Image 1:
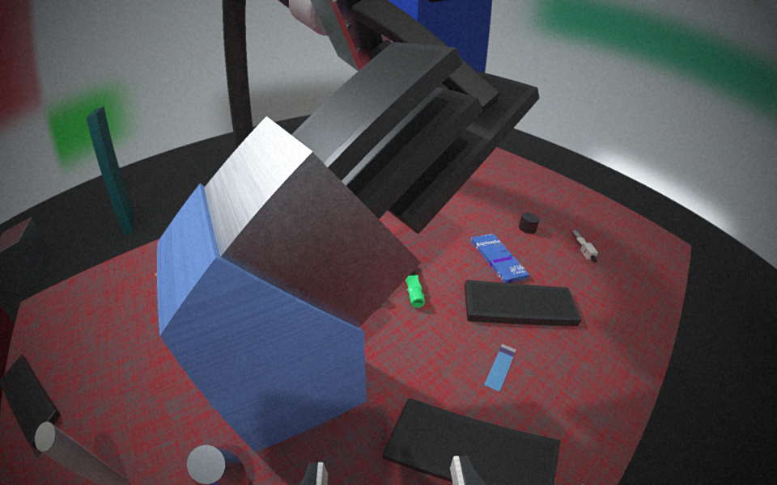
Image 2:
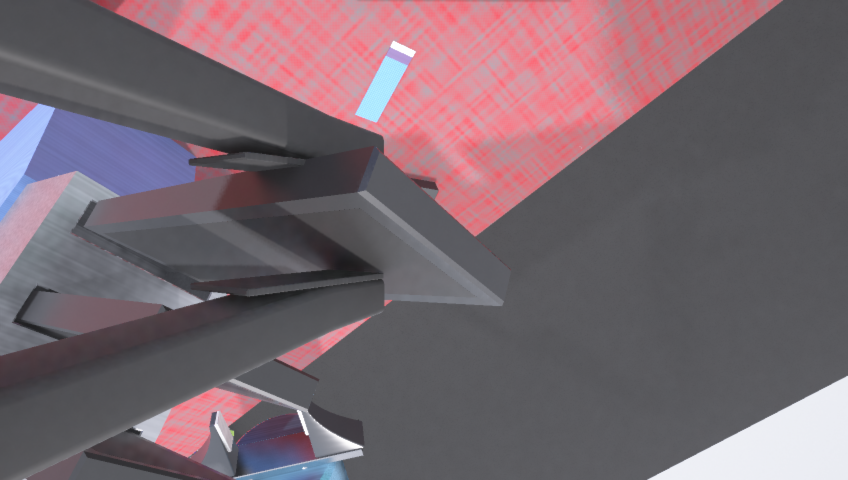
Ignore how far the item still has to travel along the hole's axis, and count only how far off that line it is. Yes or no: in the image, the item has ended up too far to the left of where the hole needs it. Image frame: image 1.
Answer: Yes

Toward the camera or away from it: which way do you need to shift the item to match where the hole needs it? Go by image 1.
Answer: Toward

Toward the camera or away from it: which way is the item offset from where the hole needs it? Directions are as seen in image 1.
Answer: Away
